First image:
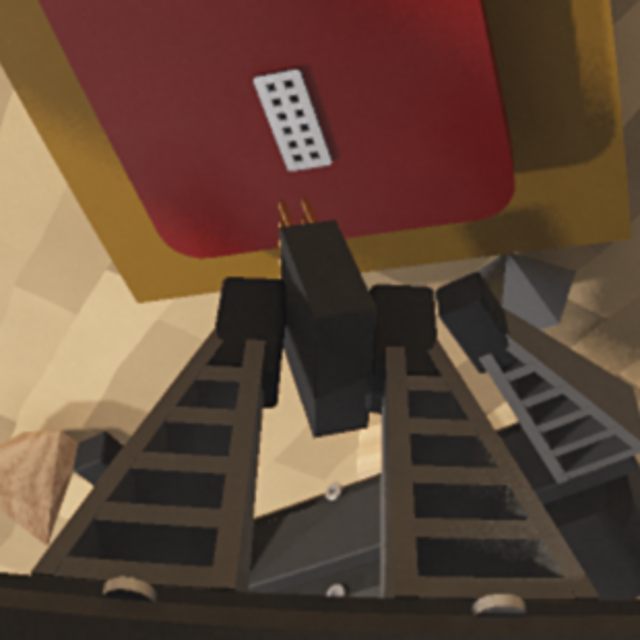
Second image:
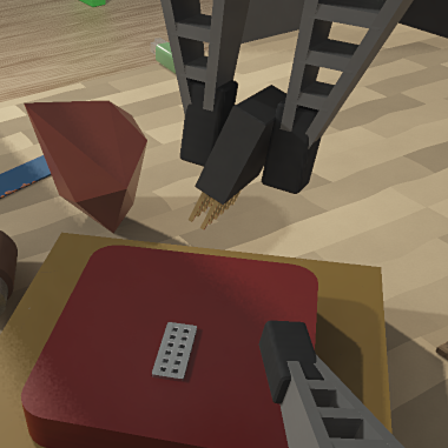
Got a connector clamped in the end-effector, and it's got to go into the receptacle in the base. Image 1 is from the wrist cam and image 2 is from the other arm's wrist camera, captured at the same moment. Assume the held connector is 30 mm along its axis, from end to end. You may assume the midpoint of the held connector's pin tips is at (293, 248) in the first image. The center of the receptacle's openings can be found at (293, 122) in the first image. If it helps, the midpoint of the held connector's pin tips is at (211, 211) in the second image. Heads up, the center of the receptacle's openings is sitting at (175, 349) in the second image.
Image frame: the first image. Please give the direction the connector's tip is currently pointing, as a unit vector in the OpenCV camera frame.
[-0.29, -0.64, 0.71]
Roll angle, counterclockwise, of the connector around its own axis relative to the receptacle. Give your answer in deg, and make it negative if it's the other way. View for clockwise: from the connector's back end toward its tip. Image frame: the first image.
-17.7
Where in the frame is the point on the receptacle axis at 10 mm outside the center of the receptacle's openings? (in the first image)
(286, 153)
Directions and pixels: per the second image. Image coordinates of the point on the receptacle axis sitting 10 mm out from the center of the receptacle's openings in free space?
(175, 323)
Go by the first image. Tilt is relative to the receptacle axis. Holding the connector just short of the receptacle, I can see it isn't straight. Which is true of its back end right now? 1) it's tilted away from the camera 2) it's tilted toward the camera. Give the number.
2
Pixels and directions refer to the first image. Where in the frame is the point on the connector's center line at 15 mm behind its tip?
(316, 308)
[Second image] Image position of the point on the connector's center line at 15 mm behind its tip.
(238, 160)
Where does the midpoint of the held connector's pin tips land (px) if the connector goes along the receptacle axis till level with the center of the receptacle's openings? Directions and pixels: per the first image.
(321, 90)
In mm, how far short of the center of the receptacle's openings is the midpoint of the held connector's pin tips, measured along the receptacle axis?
43 mm
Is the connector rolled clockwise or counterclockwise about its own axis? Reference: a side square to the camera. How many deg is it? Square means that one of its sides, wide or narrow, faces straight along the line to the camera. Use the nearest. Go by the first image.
17.0 degrees clockwise
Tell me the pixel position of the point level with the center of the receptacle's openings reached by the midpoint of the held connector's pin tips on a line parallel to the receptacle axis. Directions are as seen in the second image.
(203, 338)
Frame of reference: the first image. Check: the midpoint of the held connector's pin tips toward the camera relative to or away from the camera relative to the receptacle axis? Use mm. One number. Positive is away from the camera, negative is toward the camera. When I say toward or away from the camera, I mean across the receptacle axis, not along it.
-9
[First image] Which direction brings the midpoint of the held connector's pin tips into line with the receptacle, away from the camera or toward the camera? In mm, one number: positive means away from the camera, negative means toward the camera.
9
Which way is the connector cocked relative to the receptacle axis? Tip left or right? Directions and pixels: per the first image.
Left
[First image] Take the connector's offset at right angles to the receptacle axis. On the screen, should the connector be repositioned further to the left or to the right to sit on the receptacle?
It should be repositioned further to the left.
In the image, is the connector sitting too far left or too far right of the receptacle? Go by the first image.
Right
